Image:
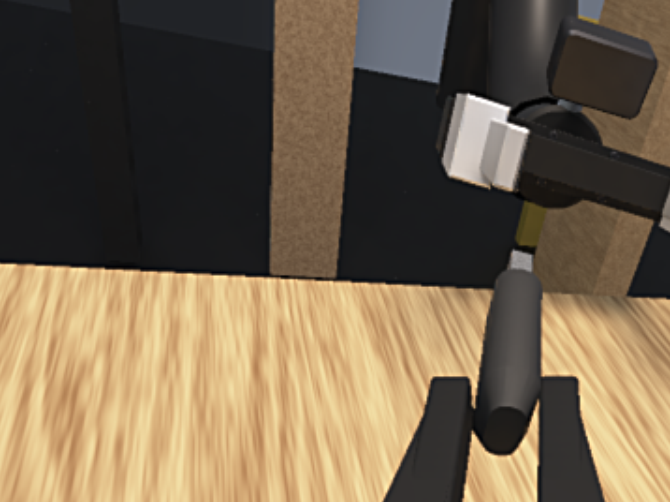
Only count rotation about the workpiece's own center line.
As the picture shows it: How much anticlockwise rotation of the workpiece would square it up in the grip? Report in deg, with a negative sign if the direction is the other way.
16
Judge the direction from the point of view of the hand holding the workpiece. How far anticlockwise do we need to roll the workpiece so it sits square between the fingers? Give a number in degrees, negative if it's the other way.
16
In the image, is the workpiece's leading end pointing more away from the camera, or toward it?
away
